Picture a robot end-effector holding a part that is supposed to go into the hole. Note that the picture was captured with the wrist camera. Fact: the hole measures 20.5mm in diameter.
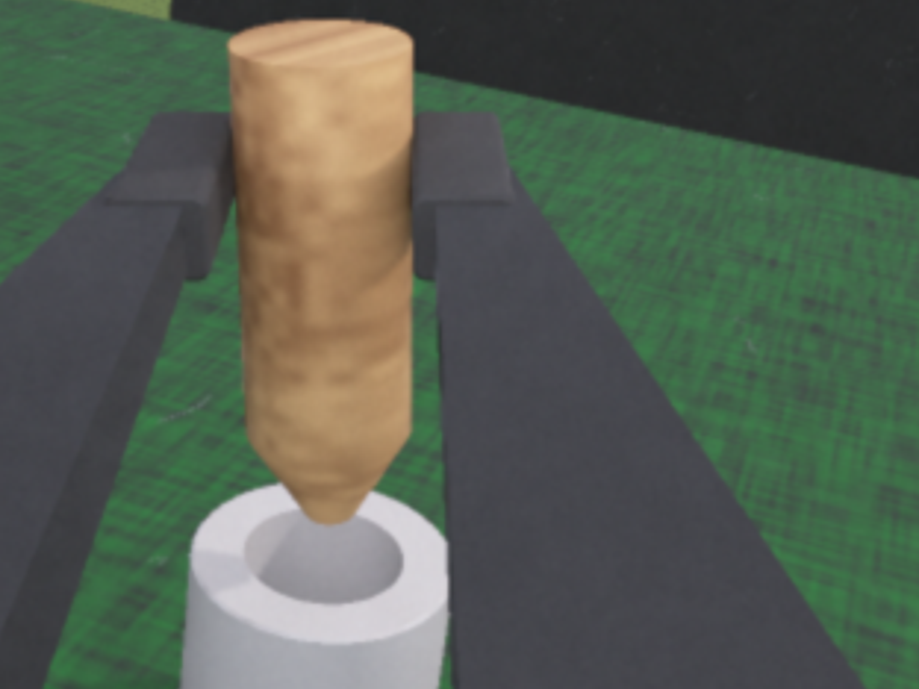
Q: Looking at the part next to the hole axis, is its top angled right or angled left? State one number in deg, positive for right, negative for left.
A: -7
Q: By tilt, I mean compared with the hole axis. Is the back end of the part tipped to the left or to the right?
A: left
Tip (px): [330, 510]
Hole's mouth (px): [324, 553]
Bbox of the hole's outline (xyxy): [243, 508, 403, 604]
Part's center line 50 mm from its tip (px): [322, 126]
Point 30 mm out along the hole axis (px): [347, 342]
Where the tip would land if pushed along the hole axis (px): [324, 563]
